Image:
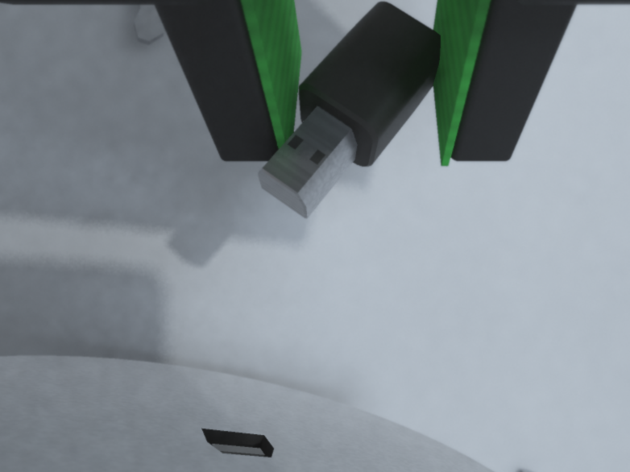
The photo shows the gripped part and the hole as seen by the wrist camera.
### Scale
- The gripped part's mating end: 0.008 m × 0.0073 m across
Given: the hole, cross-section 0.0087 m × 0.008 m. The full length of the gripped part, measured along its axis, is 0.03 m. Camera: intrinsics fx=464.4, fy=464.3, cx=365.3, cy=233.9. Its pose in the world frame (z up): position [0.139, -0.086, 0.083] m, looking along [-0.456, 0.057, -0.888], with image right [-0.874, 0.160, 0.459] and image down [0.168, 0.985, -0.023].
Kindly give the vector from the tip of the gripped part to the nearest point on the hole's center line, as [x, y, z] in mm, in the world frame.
[-3.8, 1.9, -1.0]

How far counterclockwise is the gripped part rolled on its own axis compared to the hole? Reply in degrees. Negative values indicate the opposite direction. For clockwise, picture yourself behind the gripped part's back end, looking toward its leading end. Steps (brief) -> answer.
Across its leading end, its midline runs from [257, 176] to [305, 210]
Matched to the hole, that would run from [258, 172] to [303, 213]
So it's rolled about 27° clockwise
Answer: -27

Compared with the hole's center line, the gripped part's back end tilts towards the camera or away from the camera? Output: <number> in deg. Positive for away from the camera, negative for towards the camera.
7

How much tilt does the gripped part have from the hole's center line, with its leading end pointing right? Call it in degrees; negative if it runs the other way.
-22

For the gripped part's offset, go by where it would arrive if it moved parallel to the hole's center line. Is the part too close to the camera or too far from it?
Too close

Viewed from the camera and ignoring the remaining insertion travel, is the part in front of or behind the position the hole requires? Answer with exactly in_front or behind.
in_front

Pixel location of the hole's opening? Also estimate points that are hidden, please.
[240, 442]

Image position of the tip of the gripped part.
[281, 193]

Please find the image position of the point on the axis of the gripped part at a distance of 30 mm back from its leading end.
[404, 48]

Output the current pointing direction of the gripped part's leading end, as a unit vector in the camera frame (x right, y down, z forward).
[-0.57, 0.76, -0.31]

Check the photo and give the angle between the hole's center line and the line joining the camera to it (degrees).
72°

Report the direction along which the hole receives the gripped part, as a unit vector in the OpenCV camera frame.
[-0.25, 0.96, -0.15]

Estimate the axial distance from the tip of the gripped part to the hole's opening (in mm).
32.1 mm

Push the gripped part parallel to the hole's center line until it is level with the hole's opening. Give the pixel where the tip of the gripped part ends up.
[208, 442]
